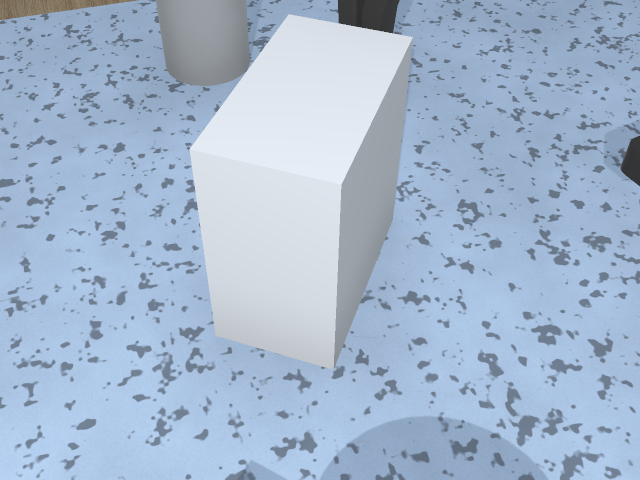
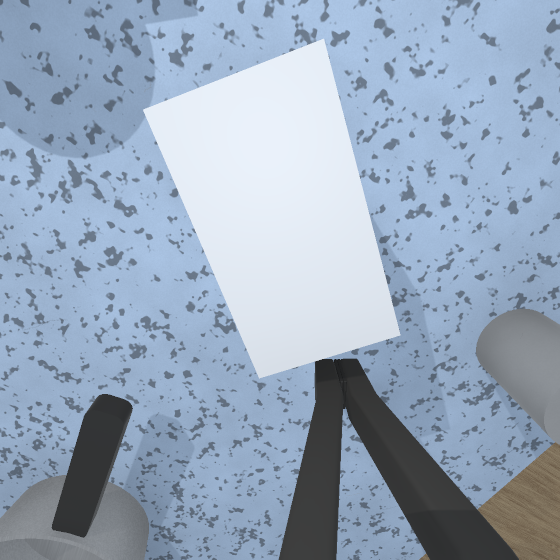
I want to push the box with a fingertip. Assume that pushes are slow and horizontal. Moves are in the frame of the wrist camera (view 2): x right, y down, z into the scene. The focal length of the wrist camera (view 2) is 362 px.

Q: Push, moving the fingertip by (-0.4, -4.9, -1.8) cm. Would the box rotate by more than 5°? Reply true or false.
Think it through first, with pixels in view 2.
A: The push goes from (336, 372) to (332, 260).
In view 2, it goes mostly up.
The center of mass is at (282, 209). Projected to the push's height, it's at (283, 219).
The push's line passes right of the center of mass.
Pushing up, right of the center of mass, turns it counterclockwise.
Answer: true
